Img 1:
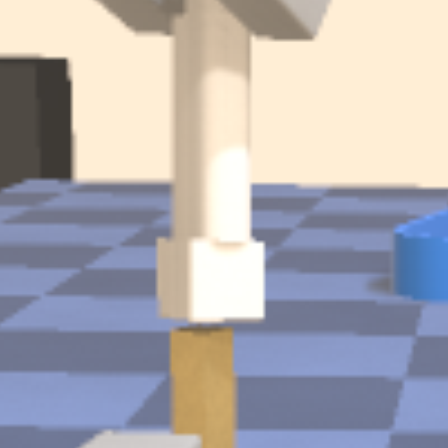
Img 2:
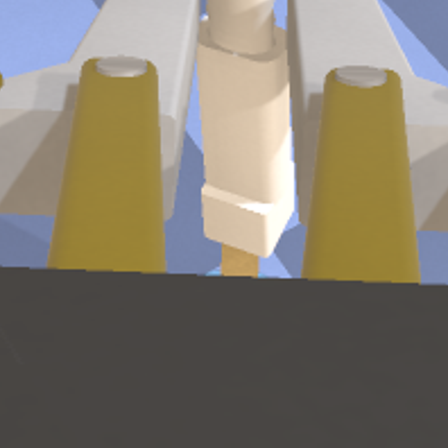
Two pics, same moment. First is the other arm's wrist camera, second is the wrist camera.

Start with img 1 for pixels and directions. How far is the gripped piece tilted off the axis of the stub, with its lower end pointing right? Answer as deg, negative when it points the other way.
-1
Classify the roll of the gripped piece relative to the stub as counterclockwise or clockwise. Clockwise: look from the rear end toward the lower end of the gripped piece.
Clockwise
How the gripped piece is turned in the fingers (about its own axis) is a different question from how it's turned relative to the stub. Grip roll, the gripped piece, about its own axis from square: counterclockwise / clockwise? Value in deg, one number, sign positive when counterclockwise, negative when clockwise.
-22
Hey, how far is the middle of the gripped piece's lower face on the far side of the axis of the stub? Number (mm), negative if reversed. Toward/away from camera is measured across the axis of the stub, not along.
-0.4
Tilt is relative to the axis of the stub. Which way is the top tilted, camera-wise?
Away from the camera.
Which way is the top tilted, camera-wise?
Away from the camera.
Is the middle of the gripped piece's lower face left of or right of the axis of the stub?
Right
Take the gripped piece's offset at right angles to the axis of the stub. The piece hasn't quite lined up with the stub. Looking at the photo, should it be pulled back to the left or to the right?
It should be pulled back to the left.
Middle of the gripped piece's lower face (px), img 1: (210, 319)
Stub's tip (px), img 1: (201, 328)
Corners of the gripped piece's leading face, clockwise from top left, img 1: (155, 317), (229, 316), (266, 320), (190, 322)
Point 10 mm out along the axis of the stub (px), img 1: (199, 249)
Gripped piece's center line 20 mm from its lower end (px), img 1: (210, 158)
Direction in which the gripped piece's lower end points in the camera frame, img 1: [-0.02, 0.99, 0.12]
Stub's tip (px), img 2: (241, 229)
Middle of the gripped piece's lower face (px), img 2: (249, 222)
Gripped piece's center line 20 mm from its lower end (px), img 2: (245, 128)
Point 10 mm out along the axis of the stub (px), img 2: (243, 190)
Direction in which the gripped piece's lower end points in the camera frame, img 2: [0.03, 0.75, 0.66]
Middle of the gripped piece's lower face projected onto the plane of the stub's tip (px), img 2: (249, 227)
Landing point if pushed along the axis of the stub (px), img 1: (211, 329)
